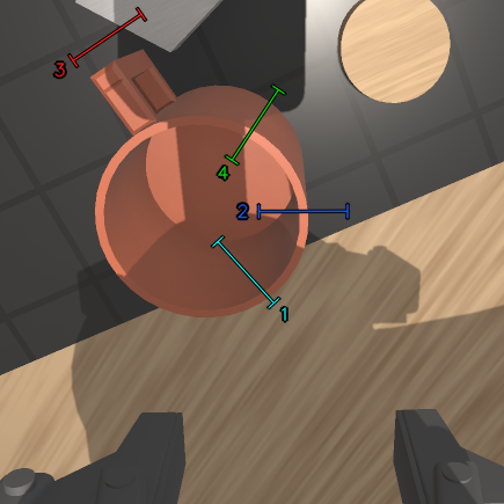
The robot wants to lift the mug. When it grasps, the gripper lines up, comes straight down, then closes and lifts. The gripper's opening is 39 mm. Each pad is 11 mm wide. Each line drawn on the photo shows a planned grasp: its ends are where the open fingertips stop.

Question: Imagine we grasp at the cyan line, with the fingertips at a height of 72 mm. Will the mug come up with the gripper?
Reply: Yes.
